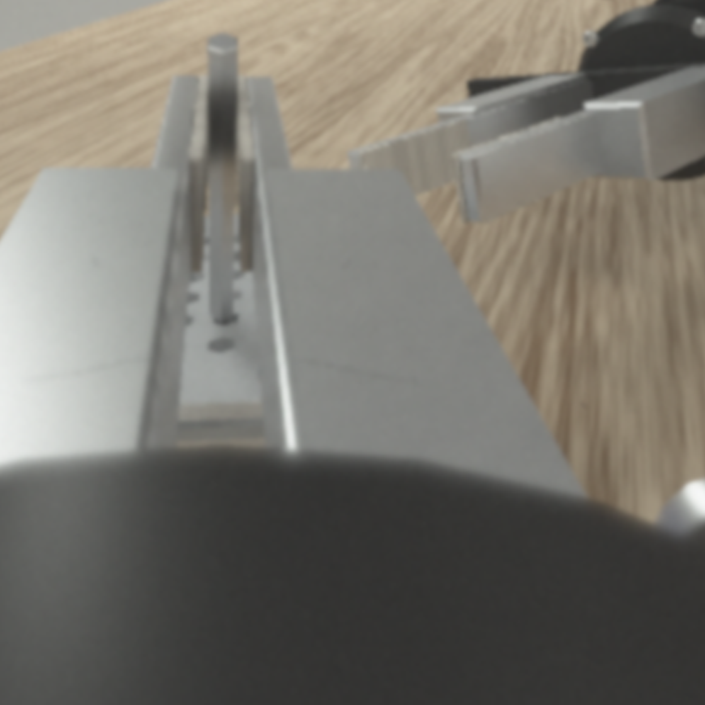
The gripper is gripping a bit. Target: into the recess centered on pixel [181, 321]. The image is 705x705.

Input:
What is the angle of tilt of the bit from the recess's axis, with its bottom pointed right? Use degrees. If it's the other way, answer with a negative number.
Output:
-4
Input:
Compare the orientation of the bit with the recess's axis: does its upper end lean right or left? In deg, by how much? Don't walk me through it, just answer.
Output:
Right, 4°
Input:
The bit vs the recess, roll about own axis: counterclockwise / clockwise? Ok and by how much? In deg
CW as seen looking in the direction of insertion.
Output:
Hard to tell from this view: probably between 22° clockwise and 21° counterclockwise. A closer look or another angle would help.
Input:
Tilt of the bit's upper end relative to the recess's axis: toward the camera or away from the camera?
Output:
Toward
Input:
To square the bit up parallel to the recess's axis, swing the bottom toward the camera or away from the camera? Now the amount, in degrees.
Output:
Toward, 27°
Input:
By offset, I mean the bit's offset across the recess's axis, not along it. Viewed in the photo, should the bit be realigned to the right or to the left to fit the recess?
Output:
Left
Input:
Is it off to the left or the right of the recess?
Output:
right
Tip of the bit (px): x=221, y=311
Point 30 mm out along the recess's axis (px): x=161, y=180
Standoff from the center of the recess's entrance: 0.12 cm
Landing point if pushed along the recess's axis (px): x=221, y=317
